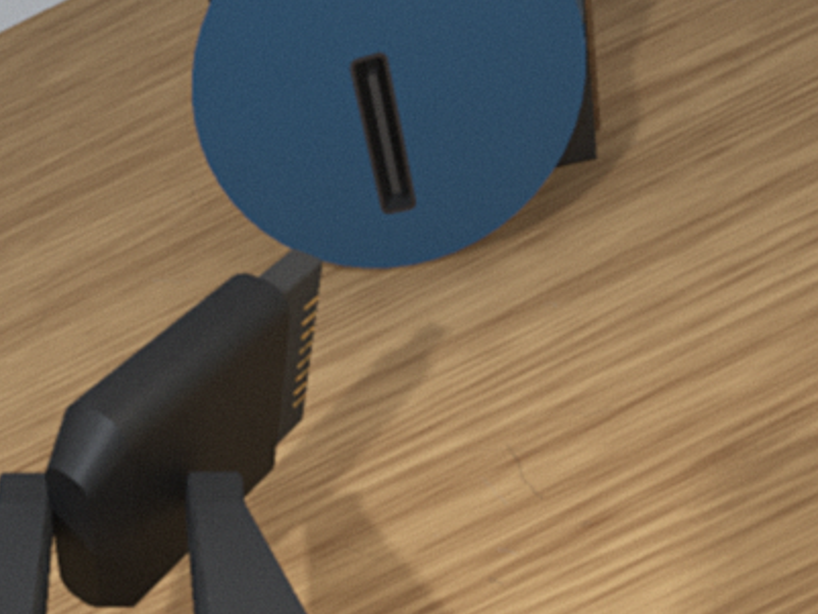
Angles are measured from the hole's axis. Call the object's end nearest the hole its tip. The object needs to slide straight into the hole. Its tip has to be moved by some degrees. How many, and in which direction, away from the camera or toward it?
5 degrees, away from the camera.
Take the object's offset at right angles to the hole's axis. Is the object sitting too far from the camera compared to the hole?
Yes
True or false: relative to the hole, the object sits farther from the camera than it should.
True
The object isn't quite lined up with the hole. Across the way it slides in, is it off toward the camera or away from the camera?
away
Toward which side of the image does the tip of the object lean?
Right
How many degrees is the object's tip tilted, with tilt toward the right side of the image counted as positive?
23°
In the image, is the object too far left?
Yes
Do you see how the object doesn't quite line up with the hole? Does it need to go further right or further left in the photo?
It needs to go further right.
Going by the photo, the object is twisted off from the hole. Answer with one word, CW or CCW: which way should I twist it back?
CCW
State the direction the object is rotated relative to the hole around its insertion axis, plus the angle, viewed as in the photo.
clockwise, 21°
